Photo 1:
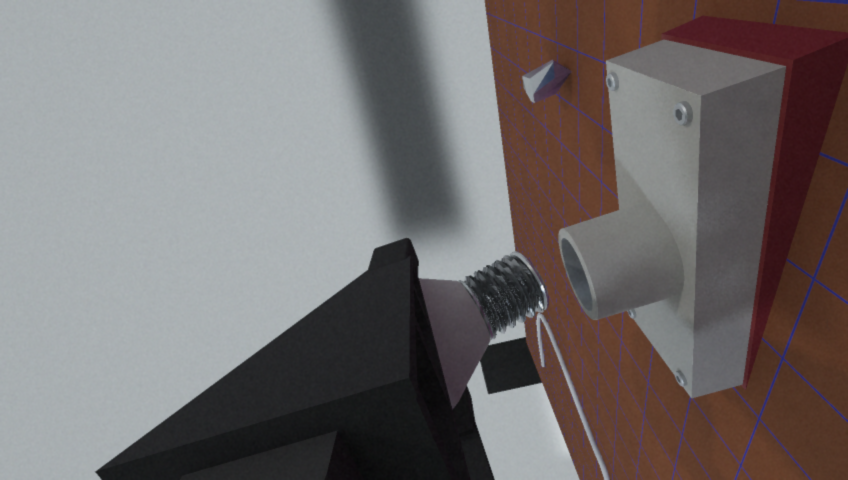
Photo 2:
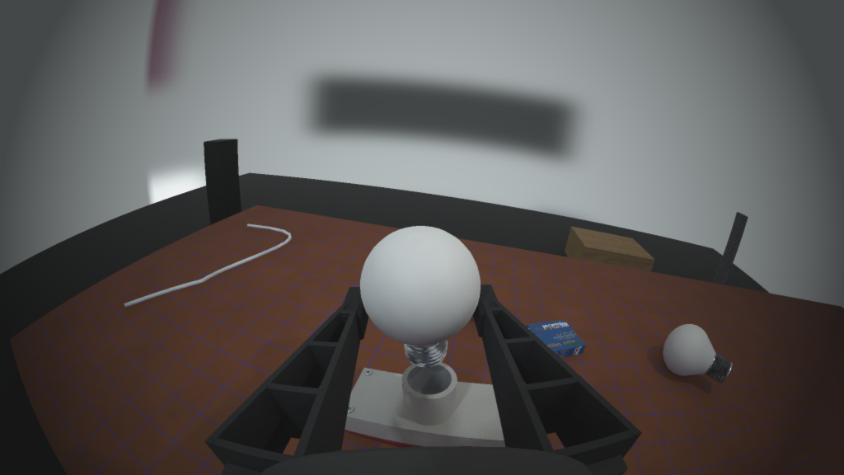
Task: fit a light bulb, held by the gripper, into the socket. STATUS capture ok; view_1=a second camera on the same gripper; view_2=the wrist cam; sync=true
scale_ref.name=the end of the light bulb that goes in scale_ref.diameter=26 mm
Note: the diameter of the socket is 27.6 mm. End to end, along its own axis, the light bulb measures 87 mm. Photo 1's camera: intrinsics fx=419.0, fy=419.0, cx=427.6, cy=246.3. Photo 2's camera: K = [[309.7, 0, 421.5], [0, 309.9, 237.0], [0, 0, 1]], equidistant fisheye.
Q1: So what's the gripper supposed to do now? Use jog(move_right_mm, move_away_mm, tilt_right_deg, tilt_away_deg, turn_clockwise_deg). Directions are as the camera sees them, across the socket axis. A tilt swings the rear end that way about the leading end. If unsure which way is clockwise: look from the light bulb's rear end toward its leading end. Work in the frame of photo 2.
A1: jog(1.8, -9.5, 2, 17, 0)
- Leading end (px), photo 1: (530, 279)
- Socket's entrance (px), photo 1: (576, 274)
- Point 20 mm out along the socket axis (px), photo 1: (522, 291)
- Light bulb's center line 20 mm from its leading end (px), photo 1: (485, 303)
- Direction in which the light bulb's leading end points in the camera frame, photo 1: [0.88, -0.45, 0.16]
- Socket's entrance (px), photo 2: (429, 378)
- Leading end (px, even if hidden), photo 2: (426, 350)
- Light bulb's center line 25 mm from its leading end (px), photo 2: (424, 327)
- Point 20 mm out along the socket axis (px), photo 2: (429, 355)
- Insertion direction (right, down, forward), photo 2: [0.01, 0.94, 0.35]
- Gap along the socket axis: 15.0 mm
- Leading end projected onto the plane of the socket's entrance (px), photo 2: (426, 367)
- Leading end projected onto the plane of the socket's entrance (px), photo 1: (568, 267)

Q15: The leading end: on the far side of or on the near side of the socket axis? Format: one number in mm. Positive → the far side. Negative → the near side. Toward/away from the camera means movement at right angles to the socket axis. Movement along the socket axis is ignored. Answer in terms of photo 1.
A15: +9.1

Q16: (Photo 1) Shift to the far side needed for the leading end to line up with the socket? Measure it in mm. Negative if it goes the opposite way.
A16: -9.1
